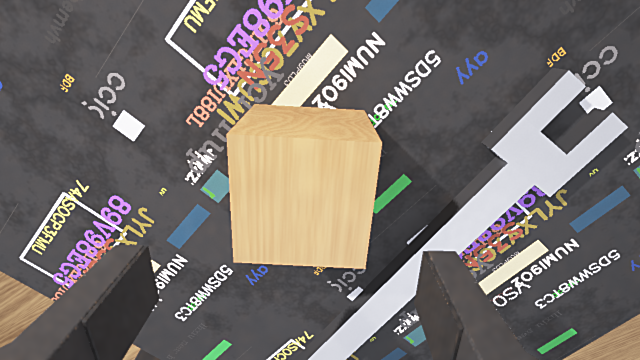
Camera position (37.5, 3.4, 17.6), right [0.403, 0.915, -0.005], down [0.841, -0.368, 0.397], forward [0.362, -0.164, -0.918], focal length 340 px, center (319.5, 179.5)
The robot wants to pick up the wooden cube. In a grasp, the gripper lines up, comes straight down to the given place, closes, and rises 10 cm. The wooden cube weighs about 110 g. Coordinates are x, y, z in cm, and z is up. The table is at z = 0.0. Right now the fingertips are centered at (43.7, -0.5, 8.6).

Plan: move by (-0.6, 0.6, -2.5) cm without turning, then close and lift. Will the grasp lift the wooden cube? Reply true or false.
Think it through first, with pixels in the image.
Open fingertips: (188, 212) and (412, 216)
Their height above the table: 6.1 cm
Way in: clear.
Between the pads: nothing. They close 0.4 cm short of it.
Answer: false
